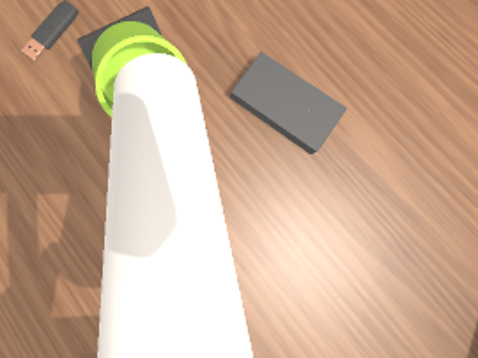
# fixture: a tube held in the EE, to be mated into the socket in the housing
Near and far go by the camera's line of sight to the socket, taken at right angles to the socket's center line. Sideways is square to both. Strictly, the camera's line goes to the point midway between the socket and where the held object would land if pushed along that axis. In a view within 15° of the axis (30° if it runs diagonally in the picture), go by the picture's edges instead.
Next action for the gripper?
Tilt the tube's back end 15° right and 14° to the near side, pivoting on its tip. Shift the tube 0.003 m left. Then guide it straight in.
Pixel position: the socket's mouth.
(143, 82)
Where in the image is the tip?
(155, 88)
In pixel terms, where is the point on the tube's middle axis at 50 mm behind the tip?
(161, 179)
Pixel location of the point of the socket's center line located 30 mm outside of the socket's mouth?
(154, 102)
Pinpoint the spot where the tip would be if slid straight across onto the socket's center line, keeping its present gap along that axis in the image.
(149, 94)
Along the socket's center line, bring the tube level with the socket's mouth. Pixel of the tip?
(148, 77)
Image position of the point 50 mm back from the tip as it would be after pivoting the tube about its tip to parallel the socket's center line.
(183, 133)
